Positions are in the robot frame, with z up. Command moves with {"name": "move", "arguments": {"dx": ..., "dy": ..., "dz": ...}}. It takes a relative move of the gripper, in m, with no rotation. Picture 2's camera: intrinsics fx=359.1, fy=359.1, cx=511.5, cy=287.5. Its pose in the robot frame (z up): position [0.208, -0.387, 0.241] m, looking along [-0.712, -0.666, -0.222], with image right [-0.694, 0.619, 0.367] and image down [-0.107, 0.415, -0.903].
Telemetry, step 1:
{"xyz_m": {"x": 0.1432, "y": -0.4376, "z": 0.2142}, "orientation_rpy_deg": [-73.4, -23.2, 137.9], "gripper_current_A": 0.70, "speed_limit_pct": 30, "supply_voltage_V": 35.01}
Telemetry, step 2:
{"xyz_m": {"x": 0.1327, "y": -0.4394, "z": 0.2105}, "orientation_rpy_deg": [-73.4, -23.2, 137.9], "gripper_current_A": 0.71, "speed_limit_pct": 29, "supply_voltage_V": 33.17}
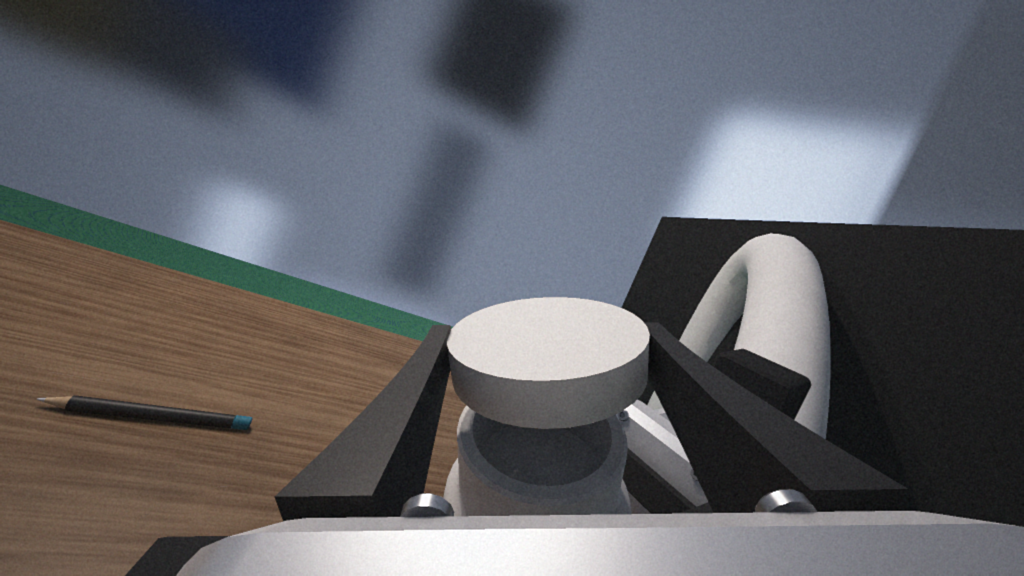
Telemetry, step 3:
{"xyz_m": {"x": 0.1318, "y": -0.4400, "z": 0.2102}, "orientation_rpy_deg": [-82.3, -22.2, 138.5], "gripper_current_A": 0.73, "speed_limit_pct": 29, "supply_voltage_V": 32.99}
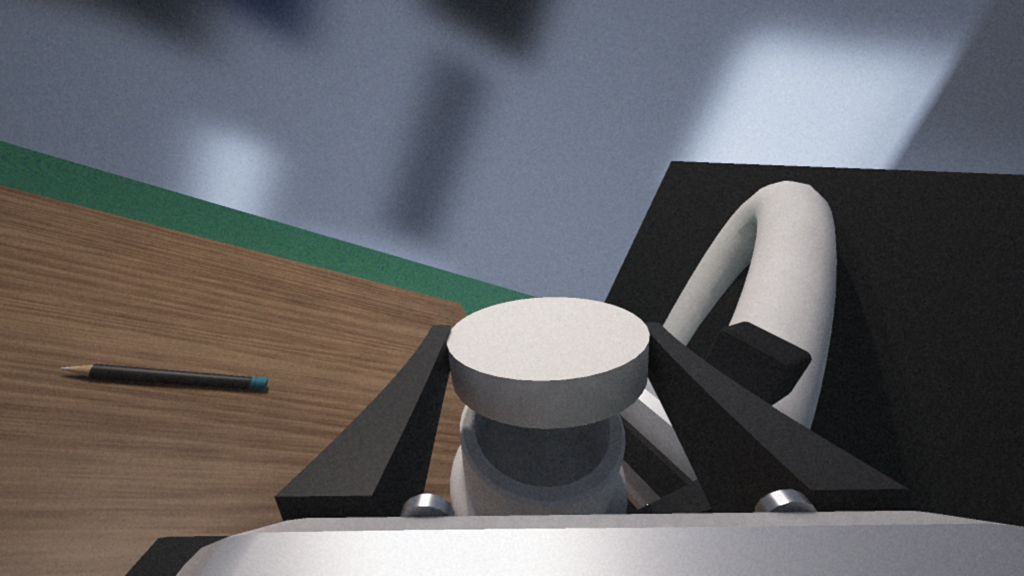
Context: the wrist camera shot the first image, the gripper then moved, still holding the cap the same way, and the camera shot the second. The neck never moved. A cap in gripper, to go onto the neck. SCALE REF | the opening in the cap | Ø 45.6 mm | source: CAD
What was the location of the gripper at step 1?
{"x": 0.1432, "y": -0.4376, "z": 0.2142}

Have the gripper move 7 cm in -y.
{"name": "move", "arguments": {"dx": 0.0000, "dy": -0.0700, "dz": 0.0000}}
